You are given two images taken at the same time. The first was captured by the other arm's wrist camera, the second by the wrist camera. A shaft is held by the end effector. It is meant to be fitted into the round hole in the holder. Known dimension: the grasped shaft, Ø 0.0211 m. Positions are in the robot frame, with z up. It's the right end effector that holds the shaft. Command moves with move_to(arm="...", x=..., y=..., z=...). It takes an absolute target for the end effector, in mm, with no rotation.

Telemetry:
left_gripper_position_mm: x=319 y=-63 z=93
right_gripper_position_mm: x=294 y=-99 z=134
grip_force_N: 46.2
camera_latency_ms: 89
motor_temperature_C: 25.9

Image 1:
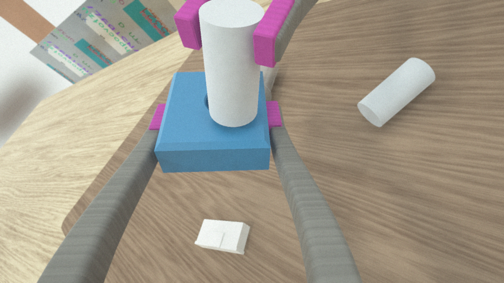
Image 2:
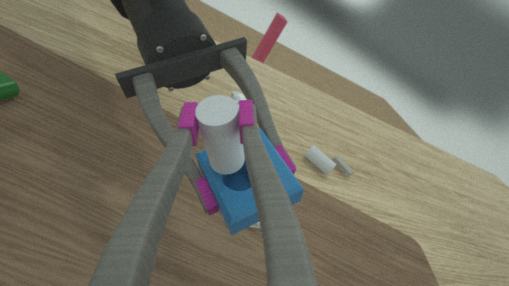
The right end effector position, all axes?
x=294 y=-99 z=134

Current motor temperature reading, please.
25.9 C

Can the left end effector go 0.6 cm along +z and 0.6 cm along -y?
move_to(arm="left", x=319, y=-69, z=99)
